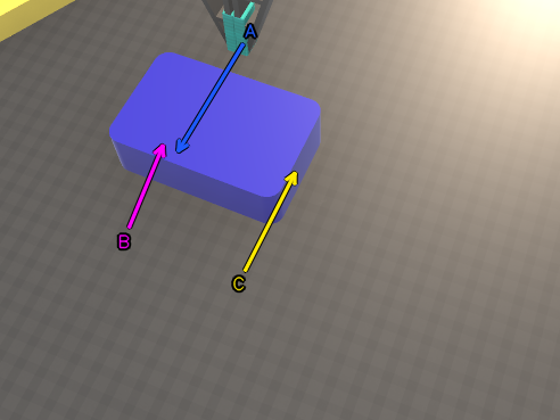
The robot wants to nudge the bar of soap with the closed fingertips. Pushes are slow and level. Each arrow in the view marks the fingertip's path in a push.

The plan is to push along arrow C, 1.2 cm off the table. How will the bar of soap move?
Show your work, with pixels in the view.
The push goes from [245, 270] to [294, 173].
In the view, it goes mostly up.
The center of mass is at [217, 135].
The push's line passes right of the center of mass.
Pushing up, right of the center of mass, turns it counterclockwise.
Answer: It slides, and turns counterclockwise by about 25° (seen from above).
